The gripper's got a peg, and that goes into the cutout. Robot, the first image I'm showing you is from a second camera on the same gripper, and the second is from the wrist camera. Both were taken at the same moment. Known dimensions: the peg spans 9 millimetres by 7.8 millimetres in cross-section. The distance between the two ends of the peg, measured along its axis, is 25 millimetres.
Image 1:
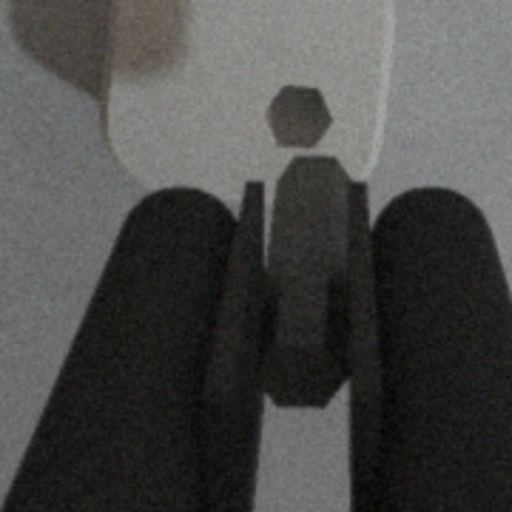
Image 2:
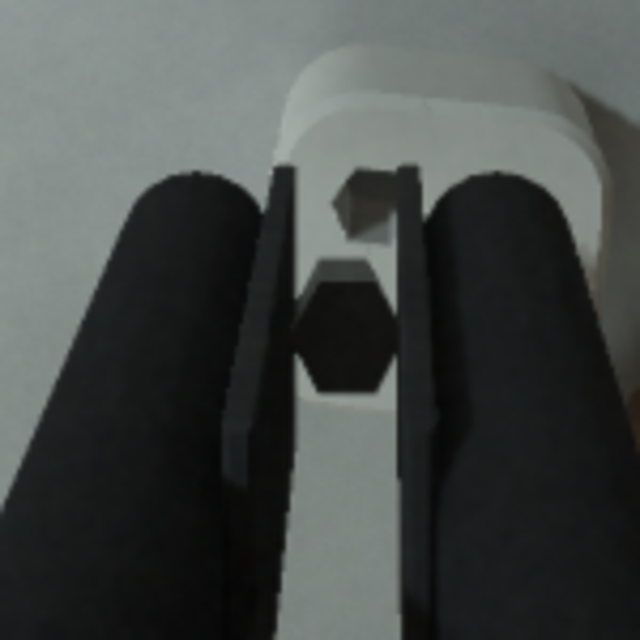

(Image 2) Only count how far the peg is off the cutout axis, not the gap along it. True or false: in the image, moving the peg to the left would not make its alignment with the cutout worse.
False

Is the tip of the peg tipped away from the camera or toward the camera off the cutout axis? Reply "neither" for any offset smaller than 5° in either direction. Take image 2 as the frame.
away

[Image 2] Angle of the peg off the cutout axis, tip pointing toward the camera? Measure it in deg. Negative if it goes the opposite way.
-21

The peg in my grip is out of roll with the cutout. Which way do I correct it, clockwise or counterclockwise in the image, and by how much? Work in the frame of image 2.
Clockwise, by 6°.
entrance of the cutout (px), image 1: (297, 117)
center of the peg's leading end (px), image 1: (315, 183)
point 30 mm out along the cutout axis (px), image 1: (288, 211)
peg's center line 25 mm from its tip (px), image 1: (300, 375)
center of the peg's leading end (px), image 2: (343, 303)
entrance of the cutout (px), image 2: (374, 207)
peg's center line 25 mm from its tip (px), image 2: (347, 336)
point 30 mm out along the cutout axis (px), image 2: (371, 351)
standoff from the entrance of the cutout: 22 mm
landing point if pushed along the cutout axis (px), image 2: (348, 205)
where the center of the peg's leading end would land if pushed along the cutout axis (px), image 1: (318, 119)
